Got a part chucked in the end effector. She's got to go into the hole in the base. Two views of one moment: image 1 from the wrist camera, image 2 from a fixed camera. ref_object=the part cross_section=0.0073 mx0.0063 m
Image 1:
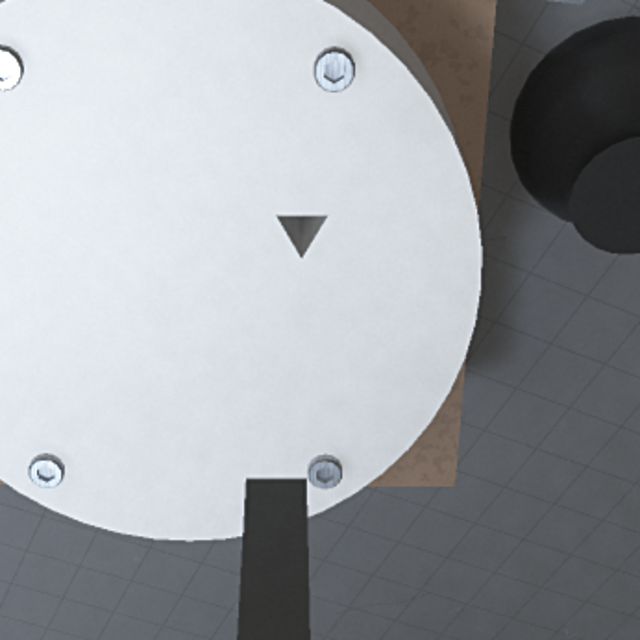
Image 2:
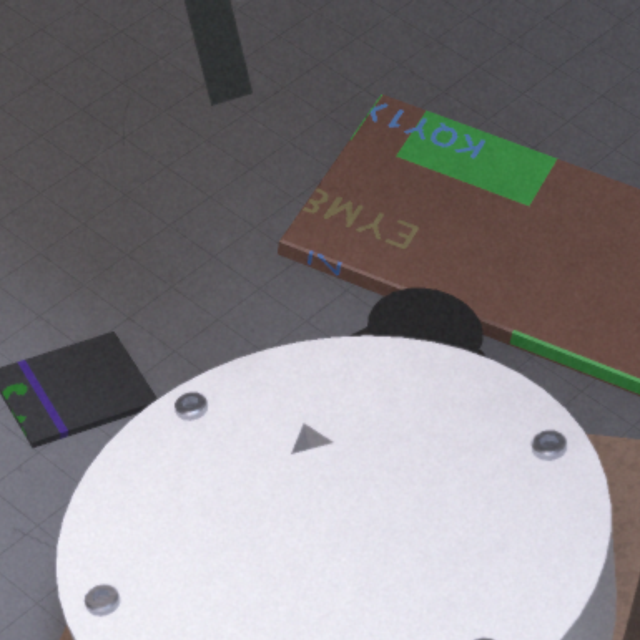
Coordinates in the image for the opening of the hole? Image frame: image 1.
(301, 230)
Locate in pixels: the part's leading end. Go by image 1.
(276, 494)
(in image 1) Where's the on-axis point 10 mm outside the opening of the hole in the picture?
(302, 252)
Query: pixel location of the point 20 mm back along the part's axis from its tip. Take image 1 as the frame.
(275, 582)
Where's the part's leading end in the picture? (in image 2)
(229, 93)
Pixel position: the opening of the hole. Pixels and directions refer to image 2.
(309, 439)
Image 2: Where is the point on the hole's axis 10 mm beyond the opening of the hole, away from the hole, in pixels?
(302, 403)
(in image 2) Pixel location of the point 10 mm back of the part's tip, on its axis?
(217, 44)
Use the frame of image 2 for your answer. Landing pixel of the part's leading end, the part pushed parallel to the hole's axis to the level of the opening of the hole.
(302, 453)
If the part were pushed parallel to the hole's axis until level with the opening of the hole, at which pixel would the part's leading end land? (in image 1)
(279, 228)
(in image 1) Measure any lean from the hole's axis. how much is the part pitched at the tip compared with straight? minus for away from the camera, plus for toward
-2°
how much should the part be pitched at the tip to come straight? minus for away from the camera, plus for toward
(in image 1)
+2°
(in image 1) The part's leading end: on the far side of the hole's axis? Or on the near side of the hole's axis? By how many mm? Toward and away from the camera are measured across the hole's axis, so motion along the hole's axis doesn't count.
0 mm
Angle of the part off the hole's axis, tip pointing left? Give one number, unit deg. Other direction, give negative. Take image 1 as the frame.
0
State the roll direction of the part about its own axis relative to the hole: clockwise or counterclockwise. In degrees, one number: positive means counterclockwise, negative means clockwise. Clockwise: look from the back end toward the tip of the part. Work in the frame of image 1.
0
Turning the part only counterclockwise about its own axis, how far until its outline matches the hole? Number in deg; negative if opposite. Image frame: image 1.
0
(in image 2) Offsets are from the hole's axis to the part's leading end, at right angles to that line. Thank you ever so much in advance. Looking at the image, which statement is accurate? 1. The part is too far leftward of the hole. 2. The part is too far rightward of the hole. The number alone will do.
1
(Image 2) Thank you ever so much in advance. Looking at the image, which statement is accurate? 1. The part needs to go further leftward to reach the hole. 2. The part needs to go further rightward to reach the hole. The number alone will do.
2
